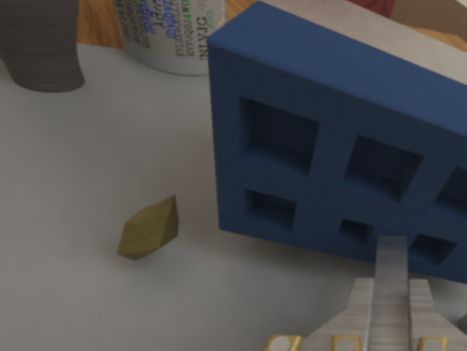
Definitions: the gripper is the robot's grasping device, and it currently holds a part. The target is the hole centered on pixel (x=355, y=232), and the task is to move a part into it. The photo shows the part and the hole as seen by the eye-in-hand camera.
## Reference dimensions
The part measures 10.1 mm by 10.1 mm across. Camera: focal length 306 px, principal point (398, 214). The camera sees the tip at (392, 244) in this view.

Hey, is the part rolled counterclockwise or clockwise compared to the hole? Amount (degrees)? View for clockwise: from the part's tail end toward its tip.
Counterclockwise, 19 degrees
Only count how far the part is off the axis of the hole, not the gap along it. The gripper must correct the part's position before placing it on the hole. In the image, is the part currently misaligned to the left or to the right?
To the right
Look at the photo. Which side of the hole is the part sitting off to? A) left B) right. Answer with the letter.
B
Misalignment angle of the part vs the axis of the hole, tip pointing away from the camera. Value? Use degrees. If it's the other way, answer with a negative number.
0
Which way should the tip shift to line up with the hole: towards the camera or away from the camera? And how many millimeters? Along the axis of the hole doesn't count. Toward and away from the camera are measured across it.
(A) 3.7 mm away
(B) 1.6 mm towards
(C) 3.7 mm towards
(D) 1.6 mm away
C
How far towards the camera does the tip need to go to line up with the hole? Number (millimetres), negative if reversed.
3.7
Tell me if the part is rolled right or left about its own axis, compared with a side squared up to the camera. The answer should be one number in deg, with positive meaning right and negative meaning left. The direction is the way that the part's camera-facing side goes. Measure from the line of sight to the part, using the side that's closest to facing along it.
0
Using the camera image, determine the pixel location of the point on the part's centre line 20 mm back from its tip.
(390, 294)
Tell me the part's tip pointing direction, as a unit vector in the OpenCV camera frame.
[0.01, -0.72, 0.69]
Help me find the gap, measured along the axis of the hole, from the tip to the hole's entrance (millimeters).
1.0 mm
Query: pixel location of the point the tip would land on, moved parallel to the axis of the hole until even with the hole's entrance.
(392, 242)
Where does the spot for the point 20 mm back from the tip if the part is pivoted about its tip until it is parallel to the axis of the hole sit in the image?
(390, 294)
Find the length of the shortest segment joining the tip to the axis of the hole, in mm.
14.1 mm
